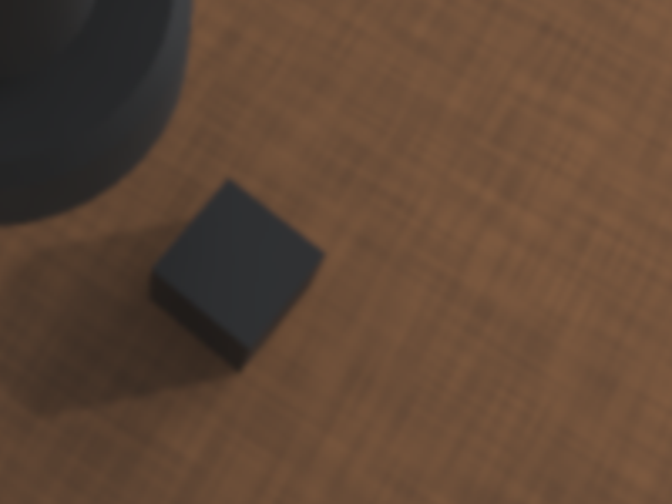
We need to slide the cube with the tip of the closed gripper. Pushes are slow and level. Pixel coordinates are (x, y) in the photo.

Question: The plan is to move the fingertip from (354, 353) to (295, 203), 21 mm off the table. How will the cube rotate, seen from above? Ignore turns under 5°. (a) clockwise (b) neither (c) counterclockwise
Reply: c
